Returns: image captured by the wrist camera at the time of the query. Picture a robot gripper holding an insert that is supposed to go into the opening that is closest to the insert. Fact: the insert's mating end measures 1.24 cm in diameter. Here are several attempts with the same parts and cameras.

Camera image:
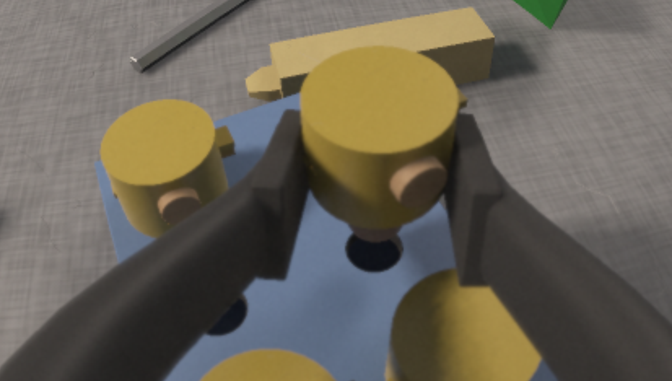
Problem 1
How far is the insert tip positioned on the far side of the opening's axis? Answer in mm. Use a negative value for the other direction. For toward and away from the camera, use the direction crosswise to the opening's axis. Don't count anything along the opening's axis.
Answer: 0

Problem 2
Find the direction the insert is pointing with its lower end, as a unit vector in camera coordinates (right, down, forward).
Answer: [0.08, 0.72, 0.69]

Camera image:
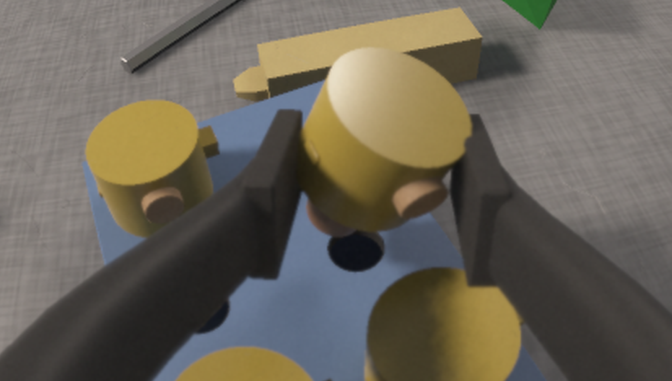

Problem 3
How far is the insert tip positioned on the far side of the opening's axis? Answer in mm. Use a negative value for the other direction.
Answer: 1

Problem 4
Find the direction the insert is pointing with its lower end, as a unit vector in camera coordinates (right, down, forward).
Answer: [-0.29, 0.64, 0.71]

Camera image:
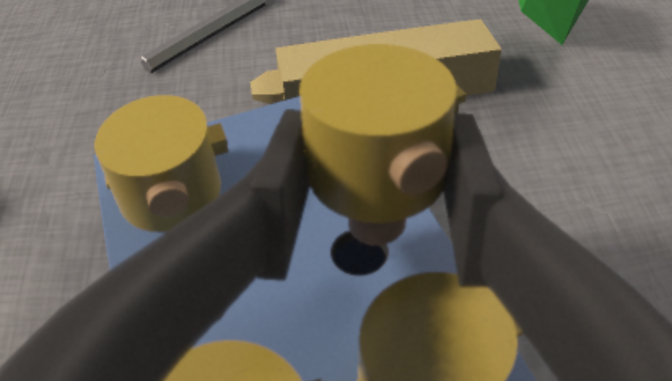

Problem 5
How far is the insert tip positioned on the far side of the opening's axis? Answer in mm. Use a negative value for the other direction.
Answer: -1

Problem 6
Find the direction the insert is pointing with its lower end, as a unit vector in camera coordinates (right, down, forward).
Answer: [0.09, 0.79, 0.61]

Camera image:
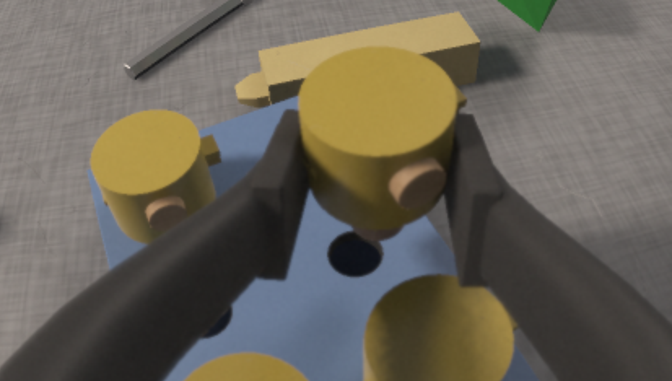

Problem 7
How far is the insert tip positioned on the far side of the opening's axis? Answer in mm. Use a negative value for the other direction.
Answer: -1

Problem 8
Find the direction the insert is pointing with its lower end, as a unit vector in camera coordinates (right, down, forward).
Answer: [0.11, 0.70, 0.70]

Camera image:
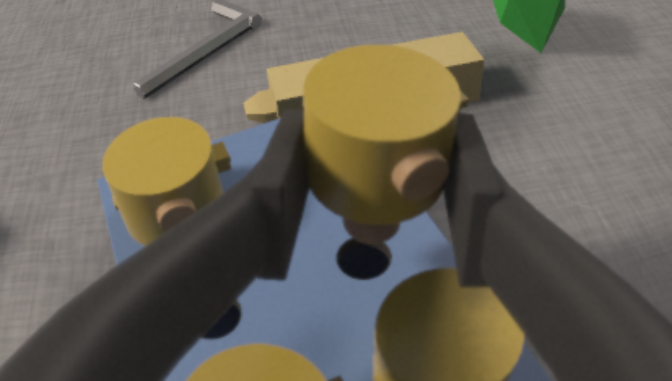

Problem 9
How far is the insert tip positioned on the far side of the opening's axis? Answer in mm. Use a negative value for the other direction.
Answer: -4

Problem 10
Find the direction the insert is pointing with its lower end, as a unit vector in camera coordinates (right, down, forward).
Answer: [0.04, 0.76, 0.65]

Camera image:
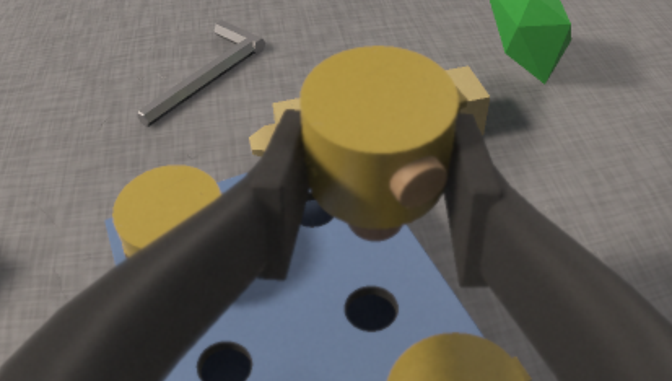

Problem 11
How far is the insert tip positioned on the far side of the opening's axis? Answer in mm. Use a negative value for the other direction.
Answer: 6

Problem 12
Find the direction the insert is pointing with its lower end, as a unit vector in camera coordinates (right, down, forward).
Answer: [0.08, 0.72, 0.69]

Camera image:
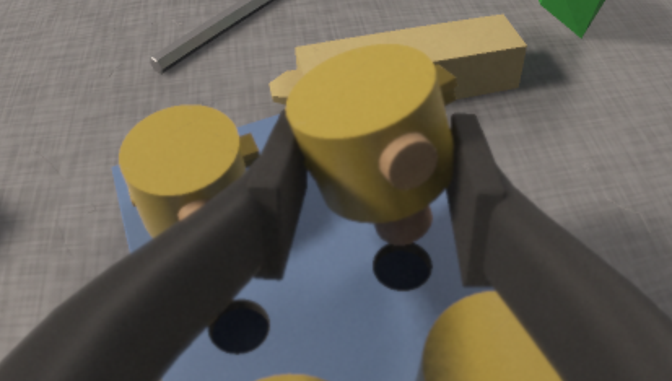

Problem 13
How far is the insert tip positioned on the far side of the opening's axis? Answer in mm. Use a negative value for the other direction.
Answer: 4

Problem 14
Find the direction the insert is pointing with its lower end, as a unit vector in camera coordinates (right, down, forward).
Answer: [0.33, 0.77, 0.54]
